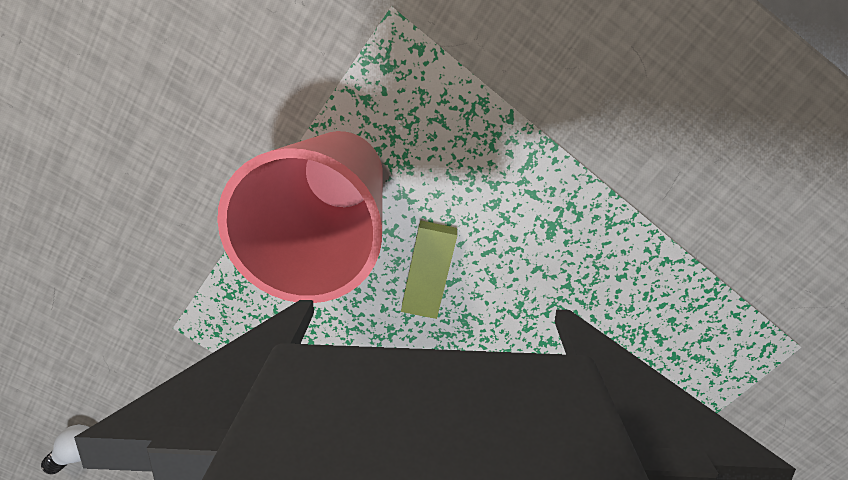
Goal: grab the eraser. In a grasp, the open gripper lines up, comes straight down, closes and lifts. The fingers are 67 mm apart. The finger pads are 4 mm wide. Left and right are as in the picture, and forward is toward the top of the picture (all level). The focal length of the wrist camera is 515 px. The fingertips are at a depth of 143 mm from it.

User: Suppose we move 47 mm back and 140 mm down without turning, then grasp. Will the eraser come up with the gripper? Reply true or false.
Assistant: true
